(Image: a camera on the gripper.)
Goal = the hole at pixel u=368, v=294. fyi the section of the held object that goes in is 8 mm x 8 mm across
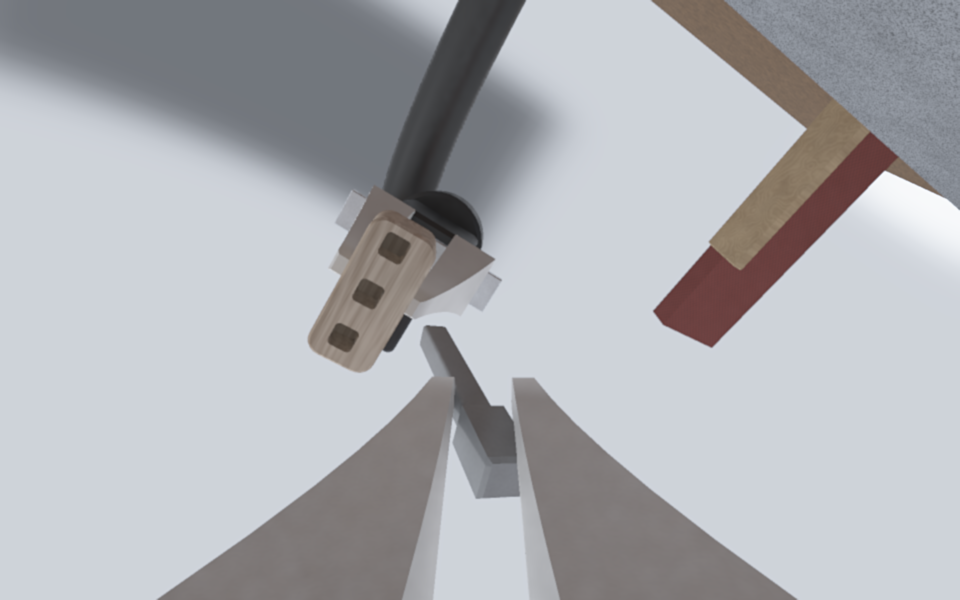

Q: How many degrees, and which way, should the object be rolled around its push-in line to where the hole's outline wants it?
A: 19° clockwise.
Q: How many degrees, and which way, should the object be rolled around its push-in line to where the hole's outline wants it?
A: 19° clockwise.
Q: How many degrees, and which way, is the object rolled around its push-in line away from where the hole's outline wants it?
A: 19° counterclockwise.
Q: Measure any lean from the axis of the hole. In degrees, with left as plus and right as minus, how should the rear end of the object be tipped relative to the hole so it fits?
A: +15°
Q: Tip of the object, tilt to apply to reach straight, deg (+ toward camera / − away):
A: -5°
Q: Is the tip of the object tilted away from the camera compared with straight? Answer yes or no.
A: no
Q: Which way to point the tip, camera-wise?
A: Away from the camera.
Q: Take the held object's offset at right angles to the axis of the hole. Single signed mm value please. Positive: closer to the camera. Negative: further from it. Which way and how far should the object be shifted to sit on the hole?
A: 6
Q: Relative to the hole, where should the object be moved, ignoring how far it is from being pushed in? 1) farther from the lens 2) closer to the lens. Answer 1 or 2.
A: 2
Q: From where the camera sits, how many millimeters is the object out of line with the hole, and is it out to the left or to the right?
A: 24 mm, to the right
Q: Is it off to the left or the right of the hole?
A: right
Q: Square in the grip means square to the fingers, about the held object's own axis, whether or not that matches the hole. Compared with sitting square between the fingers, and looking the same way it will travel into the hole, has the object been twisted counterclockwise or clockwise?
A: clockwise
